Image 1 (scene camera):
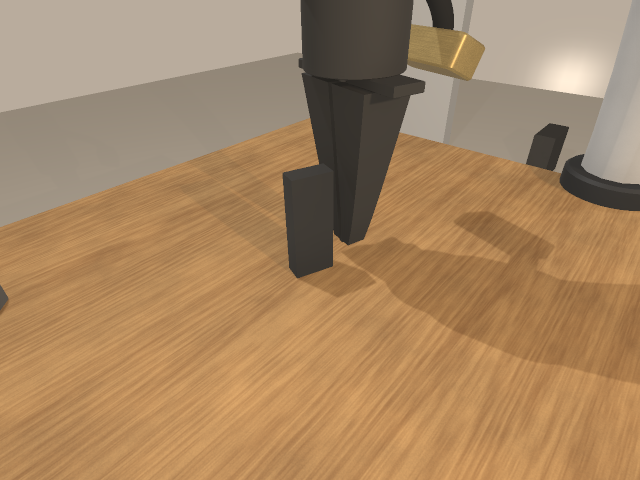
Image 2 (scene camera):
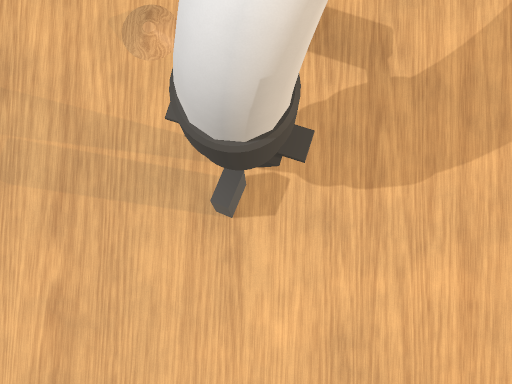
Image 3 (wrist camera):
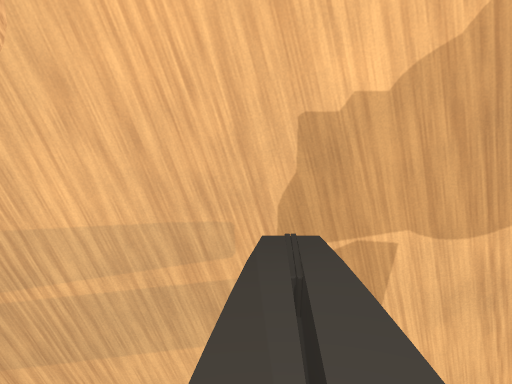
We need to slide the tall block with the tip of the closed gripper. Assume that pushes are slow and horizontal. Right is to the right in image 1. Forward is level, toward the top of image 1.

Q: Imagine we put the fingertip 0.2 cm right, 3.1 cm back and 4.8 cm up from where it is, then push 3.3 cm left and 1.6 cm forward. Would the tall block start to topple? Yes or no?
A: Yes
